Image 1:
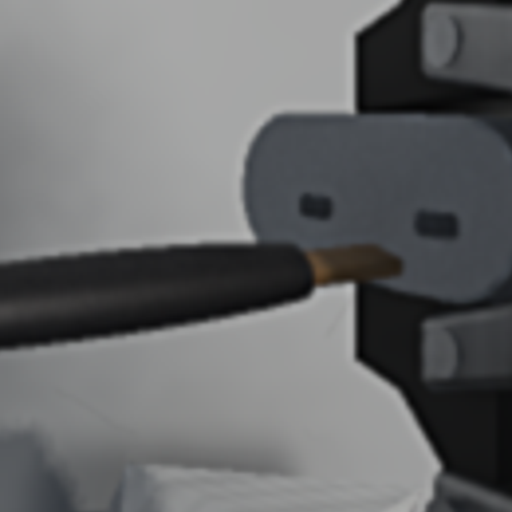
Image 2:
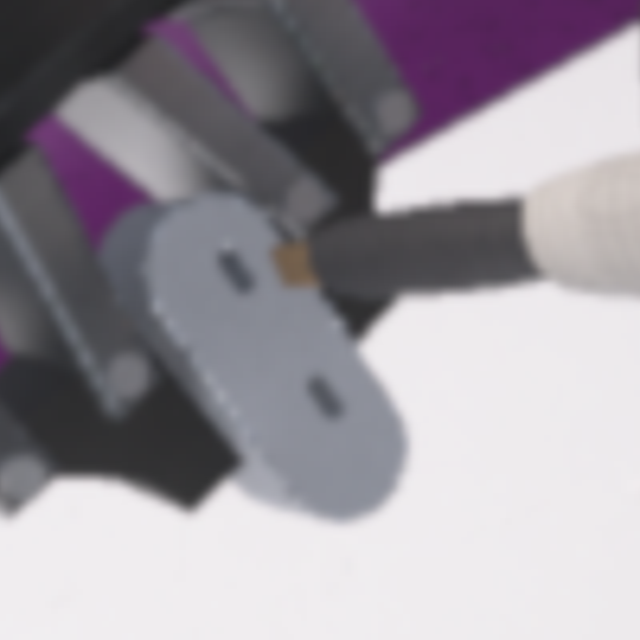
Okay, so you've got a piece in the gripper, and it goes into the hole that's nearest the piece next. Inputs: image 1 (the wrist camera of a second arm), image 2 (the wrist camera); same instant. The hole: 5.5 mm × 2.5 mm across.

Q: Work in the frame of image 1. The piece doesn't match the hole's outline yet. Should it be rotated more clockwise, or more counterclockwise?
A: It should be rotated more counterclockwise.

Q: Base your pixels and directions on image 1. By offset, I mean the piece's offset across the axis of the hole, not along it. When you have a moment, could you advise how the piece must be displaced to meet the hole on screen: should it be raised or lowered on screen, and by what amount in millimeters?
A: Raised, 2.8 mm

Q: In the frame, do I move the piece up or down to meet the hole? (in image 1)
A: up

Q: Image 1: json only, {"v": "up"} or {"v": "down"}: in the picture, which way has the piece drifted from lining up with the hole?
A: {"v": "down"}

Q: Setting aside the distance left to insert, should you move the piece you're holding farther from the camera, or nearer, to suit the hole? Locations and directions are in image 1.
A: Nearer

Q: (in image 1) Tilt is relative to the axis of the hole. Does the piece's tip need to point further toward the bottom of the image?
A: Yes

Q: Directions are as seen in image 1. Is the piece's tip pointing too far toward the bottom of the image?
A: No

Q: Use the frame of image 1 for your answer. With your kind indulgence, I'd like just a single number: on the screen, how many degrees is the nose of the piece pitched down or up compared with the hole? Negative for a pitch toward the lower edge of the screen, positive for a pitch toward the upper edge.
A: +4°
